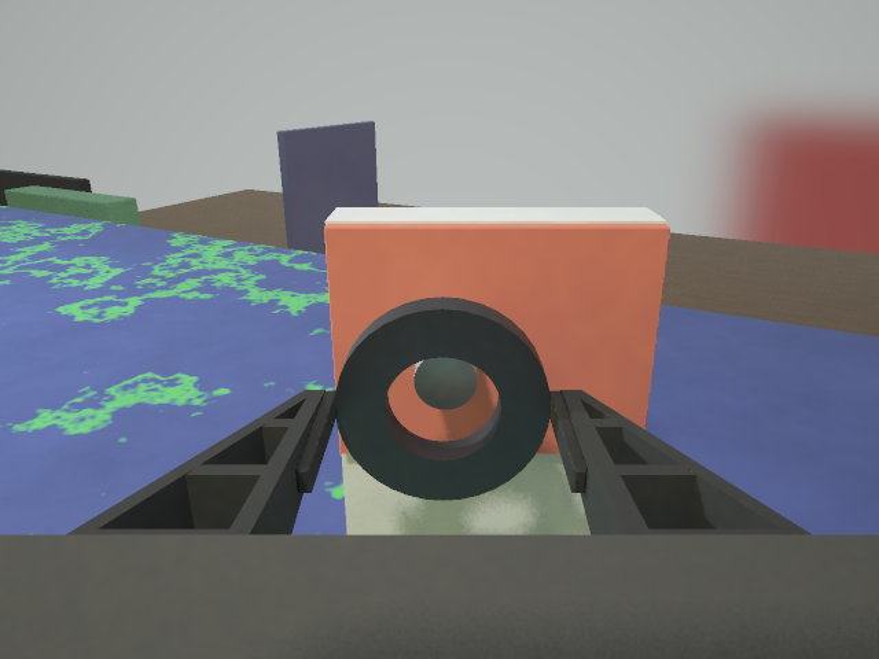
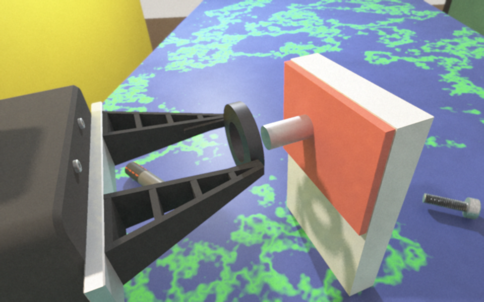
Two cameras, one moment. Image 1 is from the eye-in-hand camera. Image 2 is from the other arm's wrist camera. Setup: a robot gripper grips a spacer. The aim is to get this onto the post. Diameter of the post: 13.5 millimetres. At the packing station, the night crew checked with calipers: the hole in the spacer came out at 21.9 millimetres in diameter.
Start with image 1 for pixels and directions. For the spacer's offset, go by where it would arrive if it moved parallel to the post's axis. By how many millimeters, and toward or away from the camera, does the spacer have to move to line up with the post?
2.1 mm away from the camera.

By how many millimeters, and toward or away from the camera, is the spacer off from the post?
2.1 mm toward the camera.
